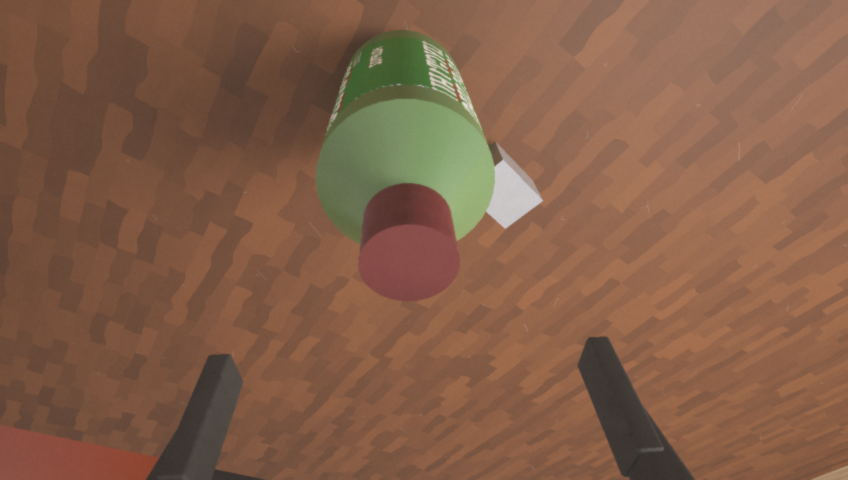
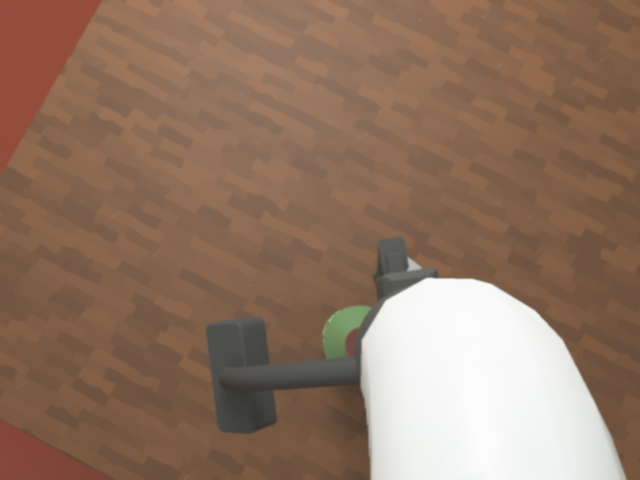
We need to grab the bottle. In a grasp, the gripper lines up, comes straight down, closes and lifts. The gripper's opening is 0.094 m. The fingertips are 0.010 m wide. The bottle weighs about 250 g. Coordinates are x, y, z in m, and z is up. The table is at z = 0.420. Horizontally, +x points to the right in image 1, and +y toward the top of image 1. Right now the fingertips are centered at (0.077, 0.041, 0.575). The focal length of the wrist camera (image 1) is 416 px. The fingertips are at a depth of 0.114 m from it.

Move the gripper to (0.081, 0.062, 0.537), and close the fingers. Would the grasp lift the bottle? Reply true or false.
true

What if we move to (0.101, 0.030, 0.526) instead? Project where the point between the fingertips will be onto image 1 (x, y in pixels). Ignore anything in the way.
(470, 265)

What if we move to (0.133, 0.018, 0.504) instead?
(533, 251)
